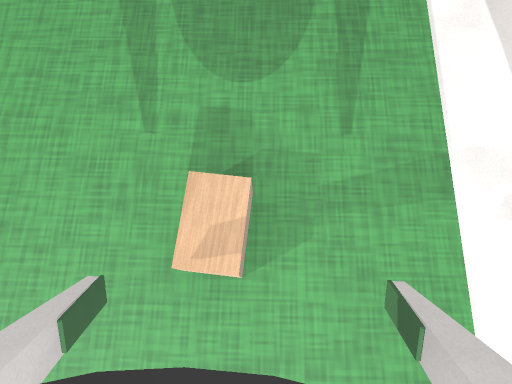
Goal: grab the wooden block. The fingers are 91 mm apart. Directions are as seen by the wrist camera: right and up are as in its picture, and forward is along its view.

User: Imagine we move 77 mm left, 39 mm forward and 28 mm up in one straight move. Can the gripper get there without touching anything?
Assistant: No.

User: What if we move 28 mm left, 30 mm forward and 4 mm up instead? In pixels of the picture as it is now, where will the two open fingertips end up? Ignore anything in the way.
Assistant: (70, 259) and (289, 262)

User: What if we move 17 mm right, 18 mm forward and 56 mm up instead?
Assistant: (172, 127) and (414, 128)

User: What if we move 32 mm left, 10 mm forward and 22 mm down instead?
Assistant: (28, 341) and (282, 346)
